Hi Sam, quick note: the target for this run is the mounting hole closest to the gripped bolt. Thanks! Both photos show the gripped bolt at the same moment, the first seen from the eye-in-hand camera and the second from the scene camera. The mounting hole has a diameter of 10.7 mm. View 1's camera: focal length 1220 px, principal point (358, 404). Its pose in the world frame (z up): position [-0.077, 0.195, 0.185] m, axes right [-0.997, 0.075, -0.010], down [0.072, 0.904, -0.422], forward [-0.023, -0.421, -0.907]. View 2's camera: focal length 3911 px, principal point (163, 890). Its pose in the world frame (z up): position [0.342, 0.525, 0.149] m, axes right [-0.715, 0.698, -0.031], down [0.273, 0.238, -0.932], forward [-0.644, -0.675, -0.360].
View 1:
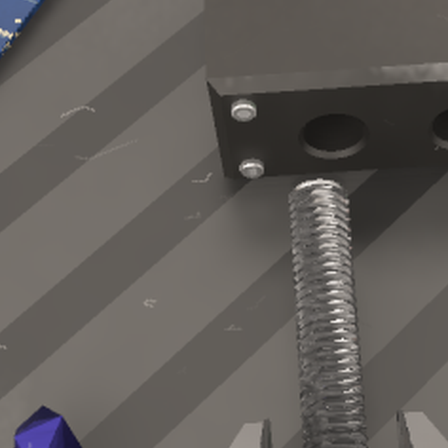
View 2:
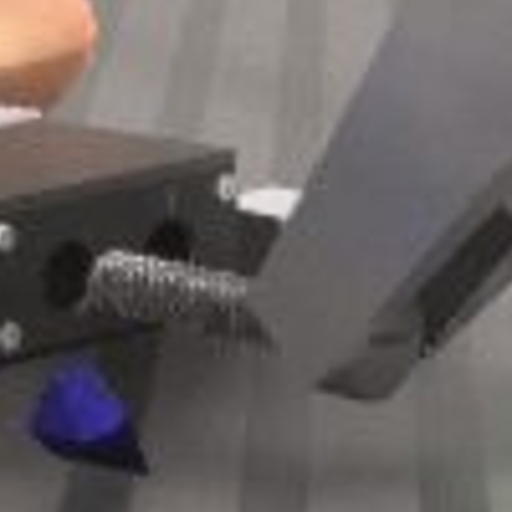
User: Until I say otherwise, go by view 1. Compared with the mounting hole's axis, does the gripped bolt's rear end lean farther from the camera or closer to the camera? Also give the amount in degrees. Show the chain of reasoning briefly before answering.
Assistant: Leading end at (318, 195)
30 mm back along its center line: (329, 356)
If it were straight, that would be at (330, 354)
The difference has a component of 1.3 px farther from the camera
At about 2.94 px/mm, that's 1.3 / 2.94 = 0.4 mm
Its rear end leans asin(0.4 / 30) = 1° that way, so its leading end points closer to the camera
Final answer: farther, 1°
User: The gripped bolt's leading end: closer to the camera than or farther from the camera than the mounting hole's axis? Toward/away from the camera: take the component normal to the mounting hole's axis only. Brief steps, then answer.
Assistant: View 1: leading end at (318, 195), mounting hole at (333, 136)
View 2: leading end at (110, 281), mounting hole at (70, 279)
Let g be the gap along the axis, d the offset away from view 1's camera, and s the offset to the right in view 1
s ≈ -3.4 mm
In view 1 it looks 9.2 mm out along the axis: 0.8 g + 0.61 d + 0.01 s = 9.2
In view 2 it looks -0.8 mm across the axis (down is positive): 0.95 d - 0.32 s = -0.8
Solving: g = 13.1 mm, d = -2.0 mm
Final answer: closer
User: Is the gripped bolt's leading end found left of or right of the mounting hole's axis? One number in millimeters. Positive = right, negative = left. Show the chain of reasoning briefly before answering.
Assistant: Leading end at (318, 195), mounting hole at (333, 136)
Gap along the axis ≈ 13.2 mm
Pushed straight in, it lands at (313, 131)
Its miss has a component of 20.0 px left
Scale that way ≈ 5.82 px/mm
Offset = 20.0 / 5.82 = 3.4 mm
Final answer: -3.4
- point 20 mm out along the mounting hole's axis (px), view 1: (342, 234)
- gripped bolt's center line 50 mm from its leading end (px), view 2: (339, 331)
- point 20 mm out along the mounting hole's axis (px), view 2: (156, 295)
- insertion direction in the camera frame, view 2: [-0.70, -0.24, 0.68]
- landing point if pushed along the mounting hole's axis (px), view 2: (54, 270)
